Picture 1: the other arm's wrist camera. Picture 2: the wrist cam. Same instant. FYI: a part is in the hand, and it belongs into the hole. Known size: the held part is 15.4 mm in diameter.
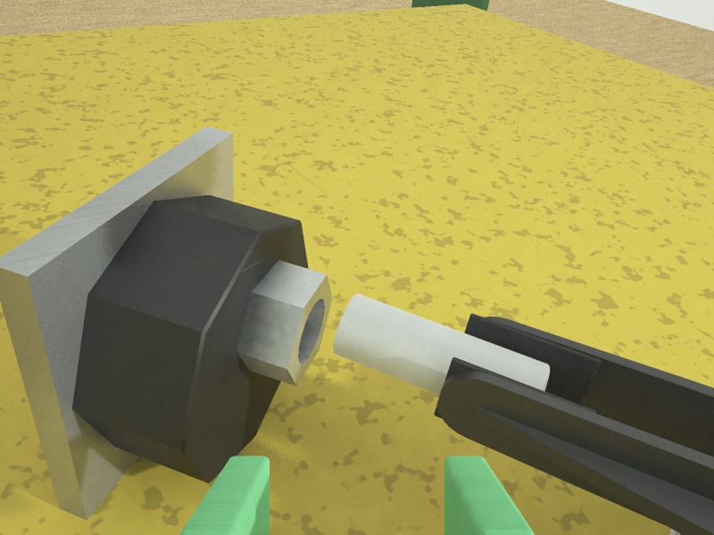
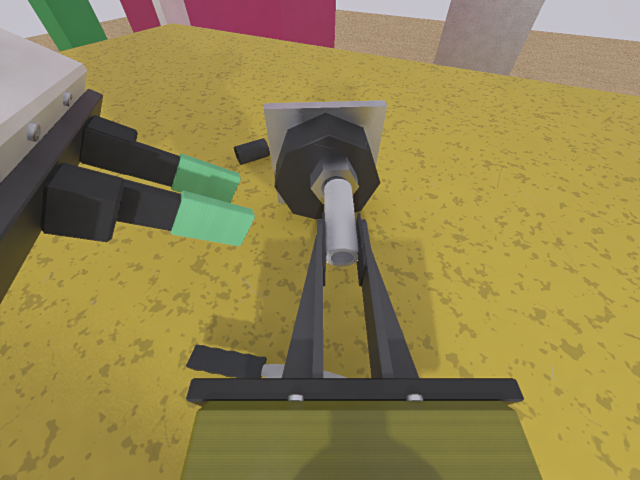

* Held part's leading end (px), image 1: (346, 323)
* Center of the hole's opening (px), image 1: (311, 331)
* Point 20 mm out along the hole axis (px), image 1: (388, 355)
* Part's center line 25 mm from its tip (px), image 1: (445, 361)
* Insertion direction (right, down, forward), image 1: [-0.94, -0.27, 0.21]
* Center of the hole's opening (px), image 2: (335, 187)
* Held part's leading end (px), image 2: (337, 189)
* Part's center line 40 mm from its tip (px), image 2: (341, 246)
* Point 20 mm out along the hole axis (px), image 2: (338, 210)
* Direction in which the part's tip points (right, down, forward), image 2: [0.00, -0.78, 0.62]
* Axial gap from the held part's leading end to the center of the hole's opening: 8 mm
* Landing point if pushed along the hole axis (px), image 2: (336, 180)
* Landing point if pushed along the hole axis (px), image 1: (314, 313)
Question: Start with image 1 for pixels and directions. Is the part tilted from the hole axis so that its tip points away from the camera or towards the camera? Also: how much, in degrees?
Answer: Away, 1°
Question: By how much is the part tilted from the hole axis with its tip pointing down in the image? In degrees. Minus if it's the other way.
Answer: -4
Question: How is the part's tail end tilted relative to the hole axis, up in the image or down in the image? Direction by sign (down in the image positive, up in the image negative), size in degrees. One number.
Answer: 4
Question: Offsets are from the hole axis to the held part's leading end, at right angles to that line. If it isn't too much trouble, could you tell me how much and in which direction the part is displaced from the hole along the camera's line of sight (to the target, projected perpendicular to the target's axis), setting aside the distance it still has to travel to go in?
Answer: 3 mm toward the camera
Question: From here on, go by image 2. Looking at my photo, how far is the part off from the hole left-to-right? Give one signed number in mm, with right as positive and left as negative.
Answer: +1 mm
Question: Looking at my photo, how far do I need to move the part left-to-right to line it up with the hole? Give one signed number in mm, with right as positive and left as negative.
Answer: -1 mm
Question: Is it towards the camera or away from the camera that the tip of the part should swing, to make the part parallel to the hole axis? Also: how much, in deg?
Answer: Away, 1°
